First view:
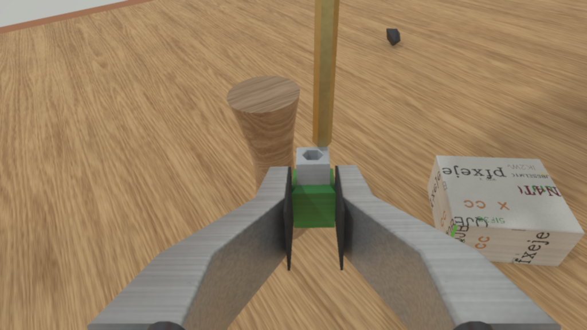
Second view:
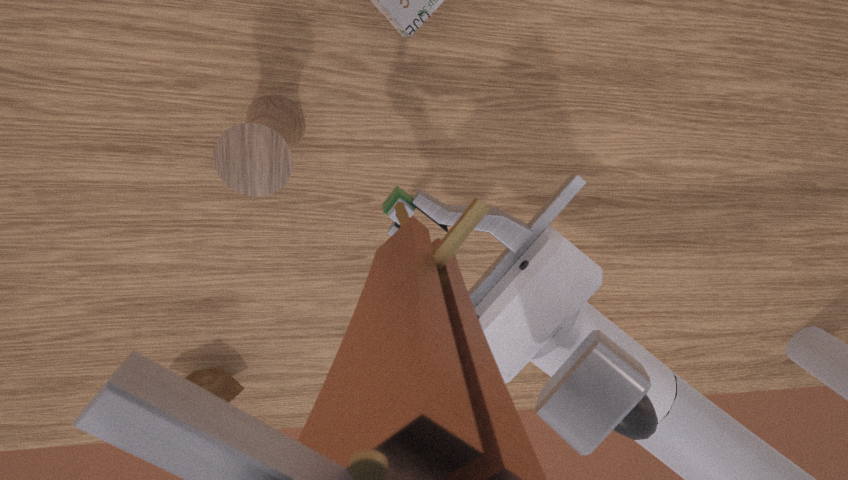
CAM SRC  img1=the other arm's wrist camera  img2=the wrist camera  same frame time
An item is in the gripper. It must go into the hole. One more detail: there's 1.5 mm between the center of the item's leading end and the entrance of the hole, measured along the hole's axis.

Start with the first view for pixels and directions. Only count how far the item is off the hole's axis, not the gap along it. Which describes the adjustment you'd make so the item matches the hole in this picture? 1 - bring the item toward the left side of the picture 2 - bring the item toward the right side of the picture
1
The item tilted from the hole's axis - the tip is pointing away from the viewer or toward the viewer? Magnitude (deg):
Away, 1°
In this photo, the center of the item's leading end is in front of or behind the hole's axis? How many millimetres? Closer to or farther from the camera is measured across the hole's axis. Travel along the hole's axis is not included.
Behind, 3 mm
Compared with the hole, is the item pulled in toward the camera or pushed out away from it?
Pushed out
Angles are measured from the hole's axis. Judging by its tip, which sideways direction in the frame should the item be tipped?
Right
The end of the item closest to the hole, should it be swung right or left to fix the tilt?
It should be swung right.
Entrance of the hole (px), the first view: (312, 154)
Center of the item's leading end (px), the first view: (321, 143)
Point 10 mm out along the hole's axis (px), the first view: (312, 121)
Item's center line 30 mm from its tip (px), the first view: (326, 27)
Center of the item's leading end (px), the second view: (399, 207)
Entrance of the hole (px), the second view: (401, 214)
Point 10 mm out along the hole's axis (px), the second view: (403, 221)
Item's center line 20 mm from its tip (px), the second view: (404, 220)
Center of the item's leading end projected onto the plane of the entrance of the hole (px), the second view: (399, 206)
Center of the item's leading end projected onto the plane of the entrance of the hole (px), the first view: (321, 147)
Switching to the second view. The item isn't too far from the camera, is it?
No, it isn't.
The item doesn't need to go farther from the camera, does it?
Yes, it does.
